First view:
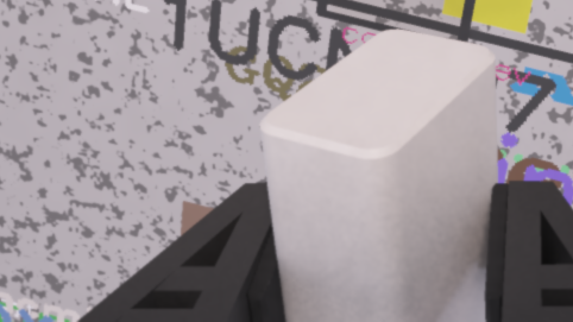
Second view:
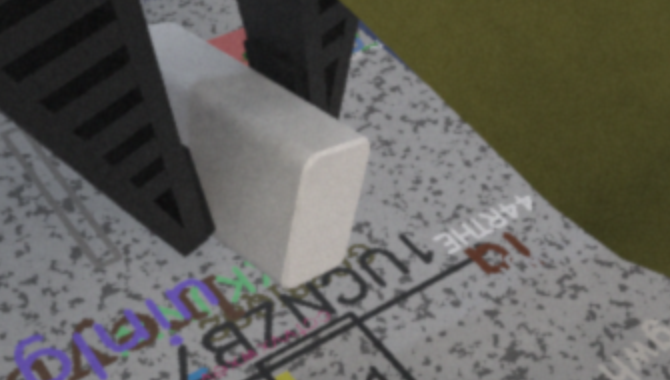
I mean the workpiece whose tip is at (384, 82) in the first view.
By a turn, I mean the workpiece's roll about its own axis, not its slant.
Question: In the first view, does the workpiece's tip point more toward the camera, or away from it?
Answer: Toward

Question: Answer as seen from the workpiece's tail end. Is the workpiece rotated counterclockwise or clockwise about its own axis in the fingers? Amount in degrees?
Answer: Counterclockwise, 24°

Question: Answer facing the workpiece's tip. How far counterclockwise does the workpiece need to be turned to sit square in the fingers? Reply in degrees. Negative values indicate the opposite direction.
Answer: 24

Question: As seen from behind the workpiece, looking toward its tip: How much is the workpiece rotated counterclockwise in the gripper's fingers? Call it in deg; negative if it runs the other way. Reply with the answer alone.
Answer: 24
